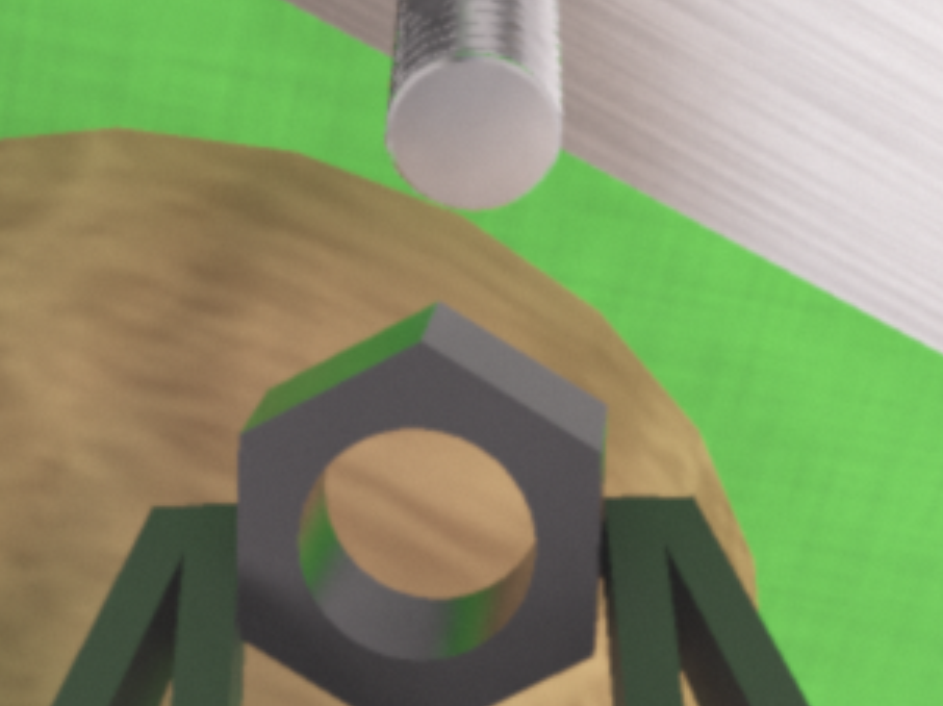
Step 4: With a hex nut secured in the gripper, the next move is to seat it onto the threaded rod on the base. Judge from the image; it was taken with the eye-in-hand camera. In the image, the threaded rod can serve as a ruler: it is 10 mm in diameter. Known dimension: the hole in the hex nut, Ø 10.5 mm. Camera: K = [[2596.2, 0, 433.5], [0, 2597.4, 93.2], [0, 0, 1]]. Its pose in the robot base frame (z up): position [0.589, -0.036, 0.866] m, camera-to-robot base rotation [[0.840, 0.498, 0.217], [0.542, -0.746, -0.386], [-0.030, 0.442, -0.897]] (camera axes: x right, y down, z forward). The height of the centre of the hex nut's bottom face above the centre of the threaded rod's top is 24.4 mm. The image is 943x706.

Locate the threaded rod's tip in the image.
[473, 135]

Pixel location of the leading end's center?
[435, 490]

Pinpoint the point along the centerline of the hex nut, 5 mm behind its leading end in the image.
[424, 522]

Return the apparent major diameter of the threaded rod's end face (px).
175

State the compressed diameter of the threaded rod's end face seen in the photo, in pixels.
155

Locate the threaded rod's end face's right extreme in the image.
[560, 139]

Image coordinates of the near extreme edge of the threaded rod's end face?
[476, 56]

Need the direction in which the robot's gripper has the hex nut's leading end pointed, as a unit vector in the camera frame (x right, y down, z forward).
[0.10, -0.13, 0.99]

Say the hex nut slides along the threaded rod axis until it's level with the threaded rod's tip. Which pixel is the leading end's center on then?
[448, 237]

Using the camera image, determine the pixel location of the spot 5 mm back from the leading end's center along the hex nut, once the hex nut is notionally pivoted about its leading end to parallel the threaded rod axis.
[431, 554]

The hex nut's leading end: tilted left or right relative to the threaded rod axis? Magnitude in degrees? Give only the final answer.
4.6° right

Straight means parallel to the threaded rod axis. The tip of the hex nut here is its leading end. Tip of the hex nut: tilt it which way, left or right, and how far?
4.6° to the left

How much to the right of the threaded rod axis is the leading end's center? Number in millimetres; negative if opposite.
-1.1

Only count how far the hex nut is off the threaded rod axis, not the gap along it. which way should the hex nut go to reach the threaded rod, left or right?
right

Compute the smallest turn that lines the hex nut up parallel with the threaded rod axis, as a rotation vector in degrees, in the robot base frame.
[13, 13, 0]

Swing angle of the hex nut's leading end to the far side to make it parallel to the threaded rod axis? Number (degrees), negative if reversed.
-18.3

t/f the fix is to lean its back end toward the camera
false

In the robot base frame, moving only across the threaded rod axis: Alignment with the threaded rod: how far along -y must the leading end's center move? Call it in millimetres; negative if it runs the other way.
-6.1

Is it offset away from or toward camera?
Away

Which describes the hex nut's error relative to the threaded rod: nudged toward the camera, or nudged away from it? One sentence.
It's nudged away from the camera.

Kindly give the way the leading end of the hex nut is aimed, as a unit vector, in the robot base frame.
[0.23, -0.23, -0.95]

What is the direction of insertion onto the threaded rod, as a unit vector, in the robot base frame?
[0.00, 0.00, -1.00]
